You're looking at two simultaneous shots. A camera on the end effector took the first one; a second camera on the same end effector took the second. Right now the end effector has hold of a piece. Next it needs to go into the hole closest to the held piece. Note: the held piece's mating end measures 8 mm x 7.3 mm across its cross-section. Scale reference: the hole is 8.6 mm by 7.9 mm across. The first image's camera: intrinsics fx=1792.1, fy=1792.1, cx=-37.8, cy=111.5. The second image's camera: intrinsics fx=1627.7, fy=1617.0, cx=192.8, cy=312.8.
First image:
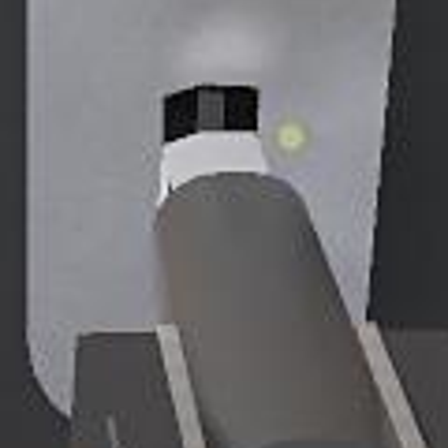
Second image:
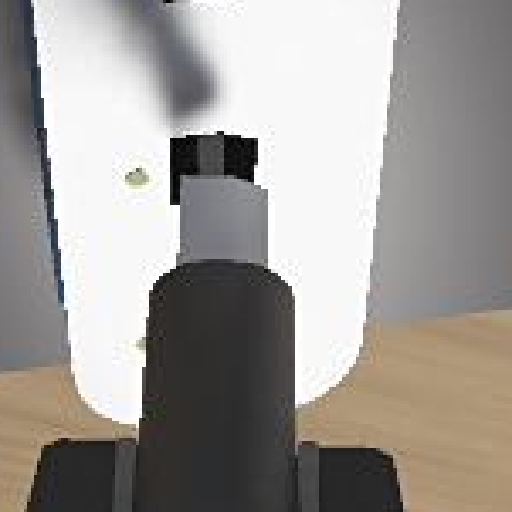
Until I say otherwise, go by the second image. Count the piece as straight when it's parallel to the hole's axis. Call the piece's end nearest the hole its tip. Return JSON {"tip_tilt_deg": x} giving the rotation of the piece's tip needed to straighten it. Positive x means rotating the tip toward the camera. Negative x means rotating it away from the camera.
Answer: {"tip_tilt_deg": 2}
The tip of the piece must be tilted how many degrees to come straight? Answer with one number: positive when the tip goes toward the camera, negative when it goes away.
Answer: +2°
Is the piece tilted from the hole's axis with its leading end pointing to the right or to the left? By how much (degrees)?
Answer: Right, 10°
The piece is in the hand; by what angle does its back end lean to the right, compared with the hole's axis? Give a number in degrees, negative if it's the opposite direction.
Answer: -10
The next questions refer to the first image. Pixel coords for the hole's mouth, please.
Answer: (209, 131)
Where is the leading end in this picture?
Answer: (205, 175)
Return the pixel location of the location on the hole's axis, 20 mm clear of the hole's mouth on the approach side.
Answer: (197, 250)
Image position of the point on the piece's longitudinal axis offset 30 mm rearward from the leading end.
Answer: (269, 391)
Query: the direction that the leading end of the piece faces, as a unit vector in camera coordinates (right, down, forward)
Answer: [-0.02, -0.44, 0.90]
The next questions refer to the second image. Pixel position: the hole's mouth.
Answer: (212, 167)
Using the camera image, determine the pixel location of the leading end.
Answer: (224, 208)
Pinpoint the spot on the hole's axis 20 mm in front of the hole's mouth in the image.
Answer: (252, 341)
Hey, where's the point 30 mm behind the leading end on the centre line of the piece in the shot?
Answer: (216, 500)
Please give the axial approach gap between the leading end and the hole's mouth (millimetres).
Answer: 6.0 mm
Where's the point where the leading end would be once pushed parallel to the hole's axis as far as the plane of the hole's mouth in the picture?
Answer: (213, 159)
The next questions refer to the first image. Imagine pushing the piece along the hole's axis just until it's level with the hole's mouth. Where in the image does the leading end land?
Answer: (208, 142)
